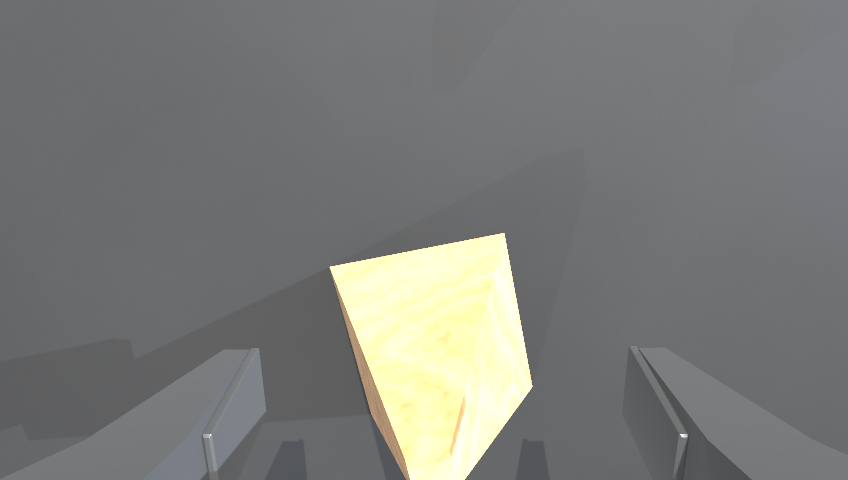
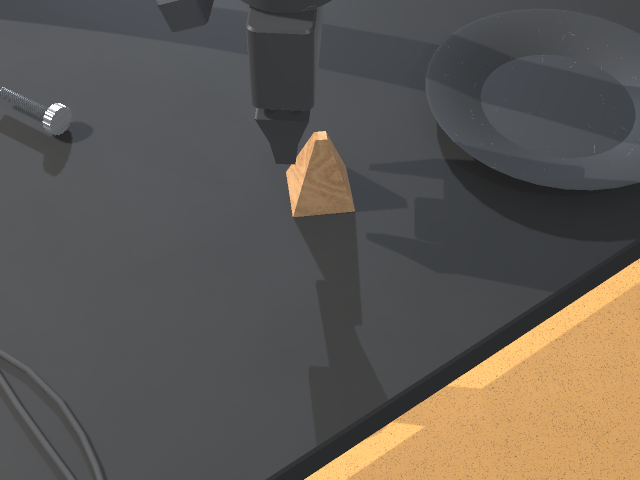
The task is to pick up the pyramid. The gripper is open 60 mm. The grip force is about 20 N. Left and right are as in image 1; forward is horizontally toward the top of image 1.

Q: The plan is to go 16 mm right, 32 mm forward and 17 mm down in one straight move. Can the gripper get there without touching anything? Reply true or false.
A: true
